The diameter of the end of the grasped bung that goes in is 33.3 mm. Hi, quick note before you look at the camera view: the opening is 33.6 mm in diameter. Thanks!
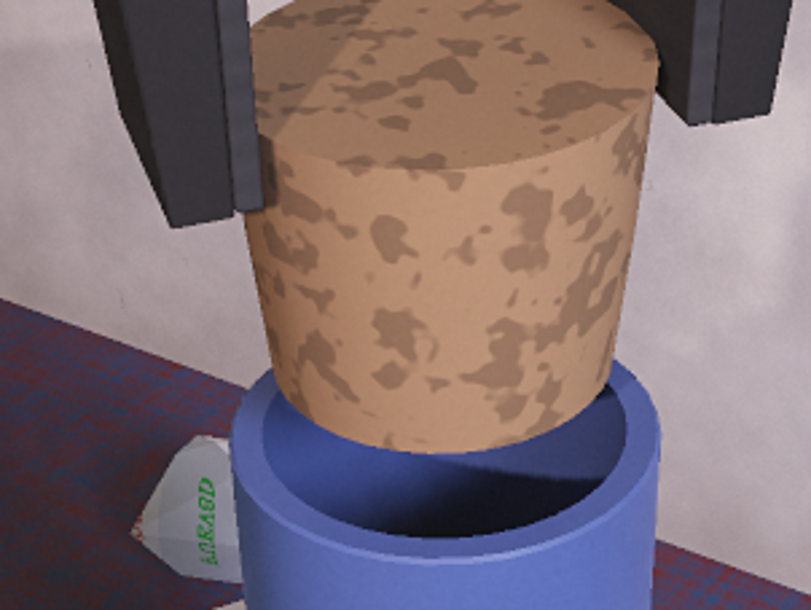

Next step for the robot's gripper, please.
It's lined up and straight, so push it straight in.

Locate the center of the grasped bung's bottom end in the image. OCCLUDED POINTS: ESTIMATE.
(441, 350)

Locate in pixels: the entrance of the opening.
(442, 424)

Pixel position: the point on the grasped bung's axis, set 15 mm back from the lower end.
(439, 204)

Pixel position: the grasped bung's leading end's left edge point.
(272, 354)

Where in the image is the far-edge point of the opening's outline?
(440, 326)

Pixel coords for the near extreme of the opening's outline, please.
(444, 538)

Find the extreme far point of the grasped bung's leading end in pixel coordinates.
(439, 260)

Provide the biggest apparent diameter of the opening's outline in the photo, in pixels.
364 px

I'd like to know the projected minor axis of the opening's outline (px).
211 px

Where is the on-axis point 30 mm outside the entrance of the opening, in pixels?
(436, 130)

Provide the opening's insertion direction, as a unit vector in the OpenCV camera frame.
[0.07, 0.79, 0.60]

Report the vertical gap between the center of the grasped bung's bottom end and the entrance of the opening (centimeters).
0.82 cm

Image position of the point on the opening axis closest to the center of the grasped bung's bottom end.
(441, 350)

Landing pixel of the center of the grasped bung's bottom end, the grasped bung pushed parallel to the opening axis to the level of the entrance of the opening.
(442, 424)
